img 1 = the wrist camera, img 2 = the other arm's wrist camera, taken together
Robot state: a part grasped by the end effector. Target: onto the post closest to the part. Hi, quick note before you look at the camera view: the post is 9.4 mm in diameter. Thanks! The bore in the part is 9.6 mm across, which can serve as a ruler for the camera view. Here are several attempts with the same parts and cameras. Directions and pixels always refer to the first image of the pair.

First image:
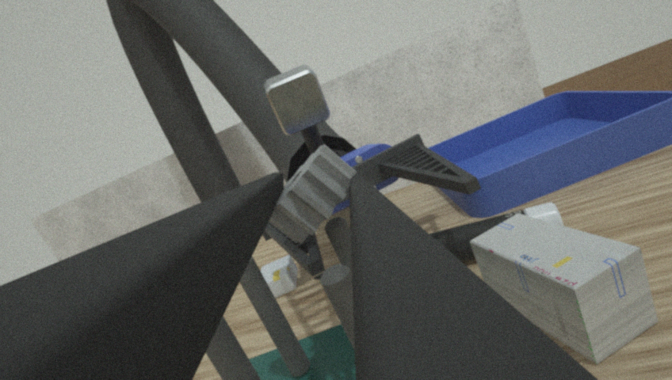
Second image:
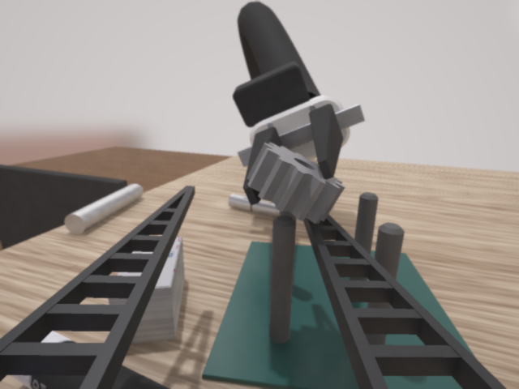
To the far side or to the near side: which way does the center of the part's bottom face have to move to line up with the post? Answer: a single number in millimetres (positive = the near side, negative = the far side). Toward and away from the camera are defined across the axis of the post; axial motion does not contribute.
-3.3
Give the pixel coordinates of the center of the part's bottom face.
(325, 206)

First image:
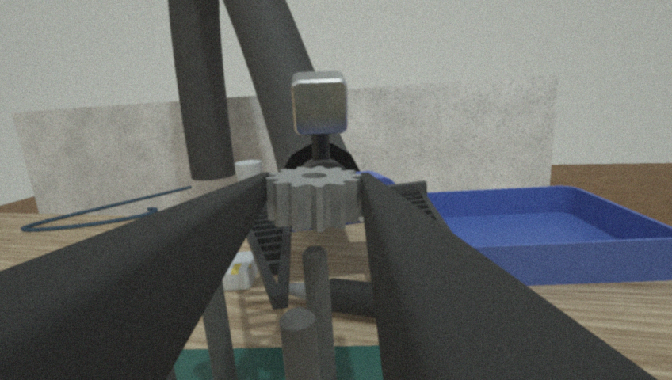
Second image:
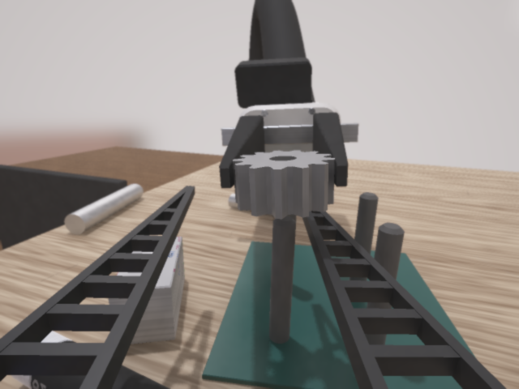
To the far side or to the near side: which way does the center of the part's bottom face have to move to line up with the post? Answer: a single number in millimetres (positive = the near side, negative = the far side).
8.1
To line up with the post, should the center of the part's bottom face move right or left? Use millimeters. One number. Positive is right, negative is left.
-1.3
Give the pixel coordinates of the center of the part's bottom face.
(314, 215)
